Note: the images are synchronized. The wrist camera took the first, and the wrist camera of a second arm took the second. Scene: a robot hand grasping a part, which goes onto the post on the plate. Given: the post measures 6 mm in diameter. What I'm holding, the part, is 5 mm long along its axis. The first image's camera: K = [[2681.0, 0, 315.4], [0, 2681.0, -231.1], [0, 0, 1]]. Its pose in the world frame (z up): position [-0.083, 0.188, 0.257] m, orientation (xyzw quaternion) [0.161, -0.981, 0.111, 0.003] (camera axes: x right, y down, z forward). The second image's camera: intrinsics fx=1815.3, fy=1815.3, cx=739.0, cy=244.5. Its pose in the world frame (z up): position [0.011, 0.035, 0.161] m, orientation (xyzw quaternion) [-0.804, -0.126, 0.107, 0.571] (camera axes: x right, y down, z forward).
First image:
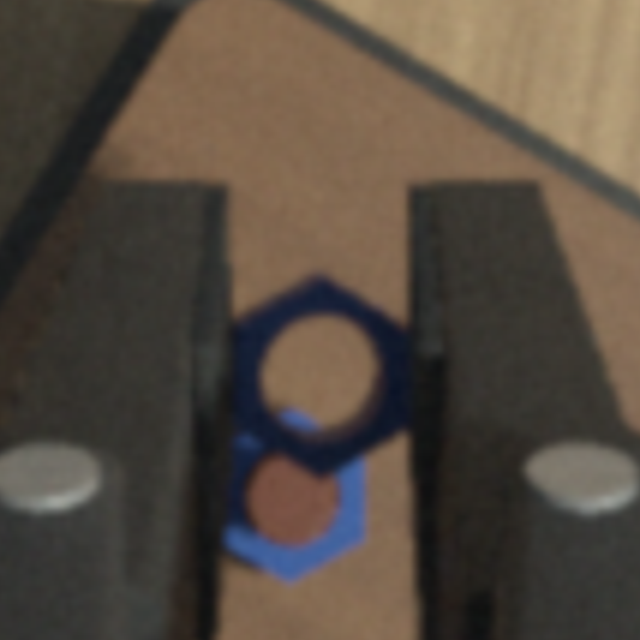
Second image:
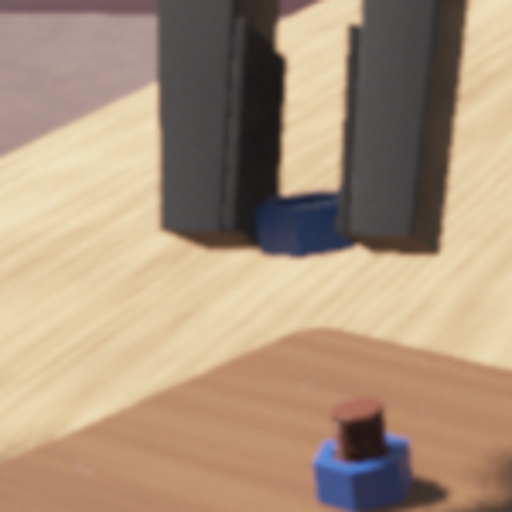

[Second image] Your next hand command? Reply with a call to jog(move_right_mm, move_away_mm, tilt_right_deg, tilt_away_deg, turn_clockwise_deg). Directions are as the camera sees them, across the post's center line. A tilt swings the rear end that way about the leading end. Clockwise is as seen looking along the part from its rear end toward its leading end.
jog(2.5, 7.8, 1, -7, 0)
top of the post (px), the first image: x=293, y=499
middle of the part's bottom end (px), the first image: x=315, y=368
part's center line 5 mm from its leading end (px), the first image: x=323, y=378
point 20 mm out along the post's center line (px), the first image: x=305, y=516
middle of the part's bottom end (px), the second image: x=315, y=247
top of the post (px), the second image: x=356, y=406
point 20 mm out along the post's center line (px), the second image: x=338, y=235
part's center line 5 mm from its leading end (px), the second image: x=308, y=200
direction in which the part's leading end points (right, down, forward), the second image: [0.08, 0.97, 0.22]
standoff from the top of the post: 21.5 mm
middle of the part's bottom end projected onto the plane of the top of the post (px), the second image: x=336, y=438
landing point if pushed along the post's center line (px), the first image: x=301, y=367

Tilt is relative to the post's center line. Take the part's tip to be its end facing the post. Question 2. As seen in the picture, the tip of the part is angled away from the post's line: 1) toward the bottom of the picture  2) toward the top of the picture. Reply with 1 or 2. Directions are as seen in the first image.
2
